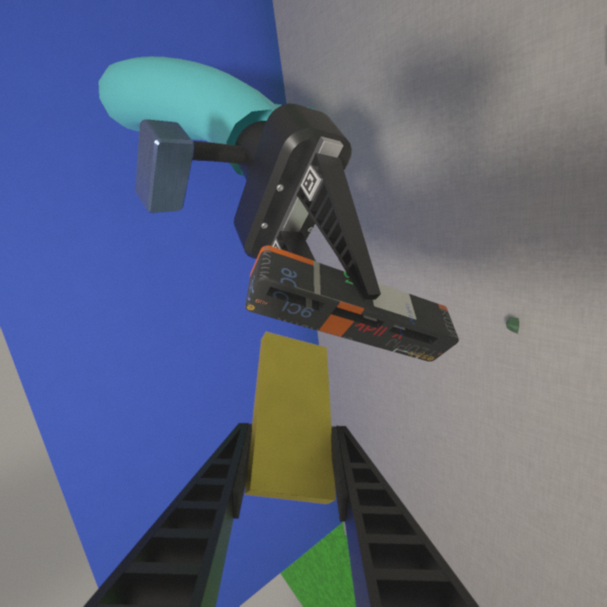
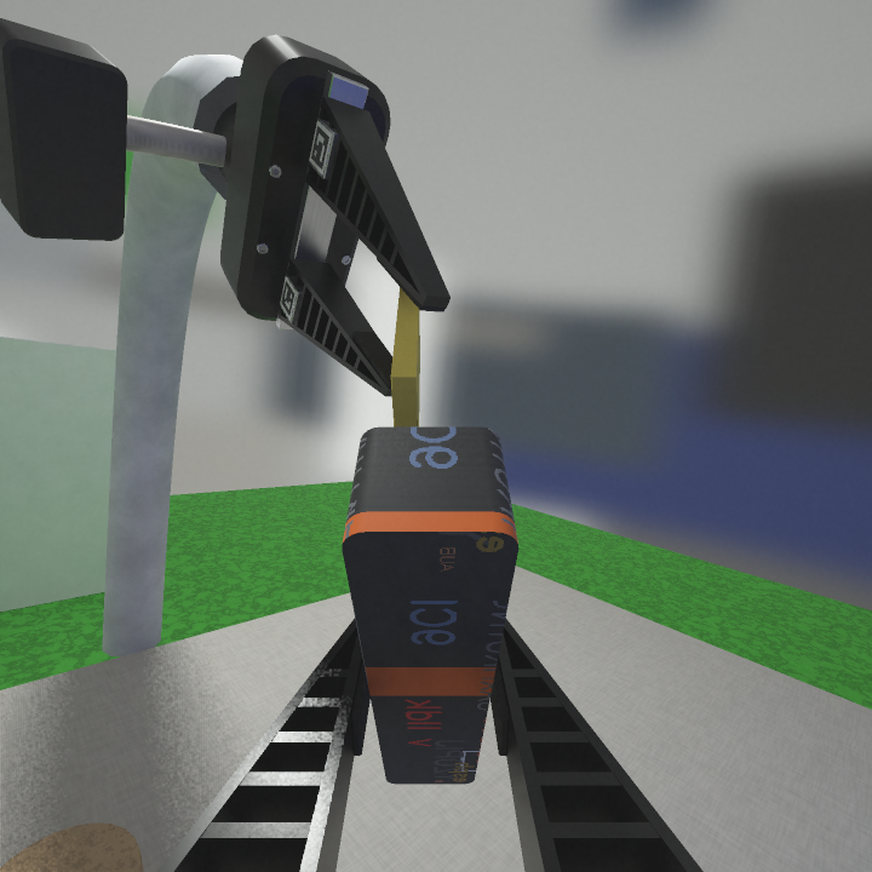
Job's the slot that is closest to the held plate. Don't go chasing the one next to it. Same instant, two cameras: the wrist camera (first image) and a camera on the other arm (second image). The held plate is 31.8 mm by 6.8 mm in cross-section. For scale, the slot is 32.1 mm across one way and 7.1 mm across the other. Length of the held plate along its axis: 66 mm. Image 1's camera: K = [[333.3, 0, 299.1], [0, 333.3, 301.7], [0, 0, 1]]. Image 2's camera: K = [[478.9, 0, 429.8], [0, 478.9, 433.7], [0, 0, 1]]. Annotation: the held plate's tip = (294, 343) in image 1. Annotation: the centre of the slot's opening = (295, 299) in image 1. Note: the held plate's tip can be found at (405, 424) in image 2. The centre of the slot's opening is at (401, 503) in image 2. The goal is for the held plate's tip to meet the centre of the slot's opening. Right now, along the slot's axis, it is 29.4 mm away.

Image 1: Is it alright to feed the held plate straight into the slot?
Yes. It's lined up and straight, so slide it straight in.

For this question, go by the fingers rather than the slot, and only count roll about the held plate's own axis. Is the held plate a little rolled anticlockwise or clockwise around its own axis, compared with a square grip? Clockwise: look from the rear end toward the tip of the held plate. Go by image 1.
clockwise

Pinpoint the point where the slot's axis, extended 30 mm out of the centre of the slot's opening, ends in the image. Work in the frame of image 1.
(294, 344)

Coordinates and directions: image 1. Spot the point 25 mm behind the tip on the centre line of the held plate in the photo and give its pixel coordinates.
(293, 390)

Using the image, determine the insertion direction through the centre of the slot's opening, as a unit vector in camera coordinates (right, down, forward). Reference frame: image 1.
[0.01, -0.73, 0.68]

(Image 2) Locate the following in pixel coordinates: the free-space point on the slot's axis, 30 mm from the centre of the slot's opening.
(406, 423)

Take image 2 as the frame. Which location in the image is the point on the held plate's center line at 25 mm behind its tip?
(408, 376)

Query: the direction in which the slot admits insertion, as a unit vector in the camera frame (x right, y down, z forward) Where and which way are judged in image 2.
[0.00, 0.64, -0.77]

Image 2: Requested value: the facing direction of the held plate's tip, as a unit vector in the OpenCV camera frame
[0.01, 0.64, -0.77]

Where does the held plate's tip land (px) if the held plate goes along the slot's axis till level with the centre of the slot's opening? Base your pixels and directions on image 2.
(400, 502)

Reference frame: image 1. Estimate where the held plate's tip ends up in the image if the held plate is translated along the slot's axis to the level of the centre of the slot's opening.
(295, 299)

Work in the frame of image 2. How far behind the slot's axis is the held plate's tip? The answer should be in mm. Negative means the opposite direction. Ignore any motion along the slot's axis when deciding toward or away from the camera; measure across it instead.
0
